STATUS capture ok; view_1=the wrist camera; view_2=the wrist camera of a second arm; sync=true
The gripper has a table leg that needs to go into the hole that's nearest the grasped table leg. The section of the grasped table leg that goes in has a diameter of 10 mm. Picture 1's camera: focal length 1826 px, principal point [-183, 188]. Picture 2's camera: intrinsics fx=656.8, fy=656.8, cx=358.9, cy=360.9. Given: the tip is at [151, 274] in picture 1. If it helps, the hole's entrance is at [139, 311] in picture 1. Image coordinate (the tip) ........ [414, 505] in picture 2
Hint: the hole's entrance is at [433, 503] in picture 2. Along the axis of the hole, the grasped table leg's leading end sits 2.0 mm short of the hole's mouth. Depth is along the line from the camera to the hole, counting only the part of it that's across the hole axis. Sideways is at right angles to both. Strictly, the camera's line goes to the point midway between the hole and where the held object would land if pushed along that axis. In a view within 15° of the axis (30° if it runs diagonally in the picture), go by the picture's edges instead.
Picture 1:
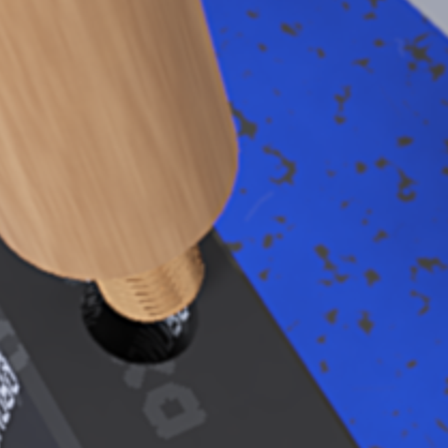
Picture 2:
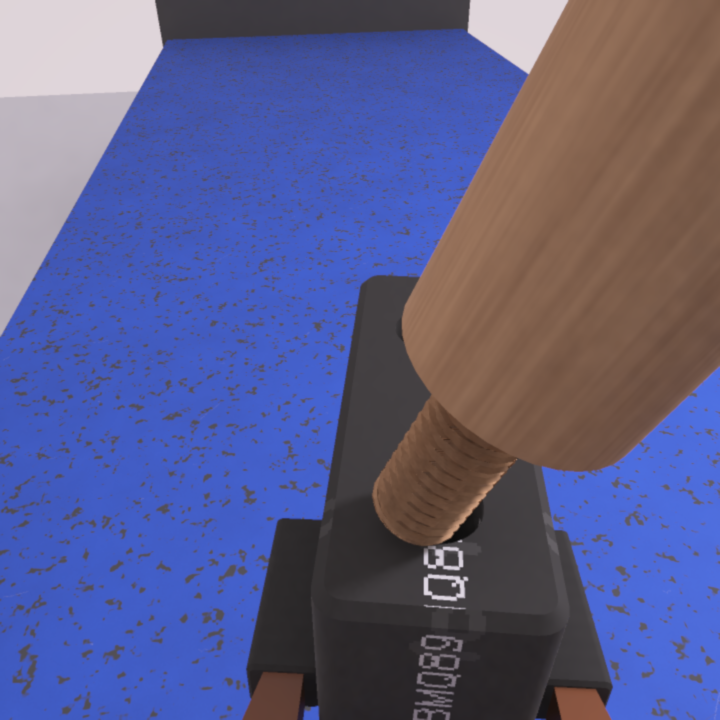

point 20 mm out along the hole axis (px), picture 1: [186, 205]
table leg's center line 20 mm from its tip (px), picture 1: [113, 178]
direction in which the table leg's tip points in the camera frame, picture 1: [0.32, 0.45, 0.84]
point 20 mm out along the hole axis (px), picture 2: [448, 356]
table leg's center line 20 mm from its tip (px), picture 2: [505, 384]
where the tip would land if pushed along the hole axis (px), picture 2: [413, 518]
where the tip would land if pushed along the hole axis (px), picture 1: [147, 284]
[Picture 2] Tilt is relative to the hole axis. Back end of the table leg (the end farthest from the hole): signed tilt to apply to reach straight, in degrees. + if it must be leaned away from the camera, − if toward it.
5.9°
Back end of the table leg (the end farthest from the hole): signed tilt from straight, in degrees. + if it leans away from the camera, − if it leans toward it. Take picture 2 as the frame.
-5.9°
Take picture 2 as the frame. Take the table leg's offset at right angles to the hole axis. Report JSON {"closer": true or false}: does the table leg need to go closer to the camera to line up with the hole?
{"closer": false}
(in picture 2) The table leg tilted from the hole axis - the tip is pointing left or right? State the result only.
left
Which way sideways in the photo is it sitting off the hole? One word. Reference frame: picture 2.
left
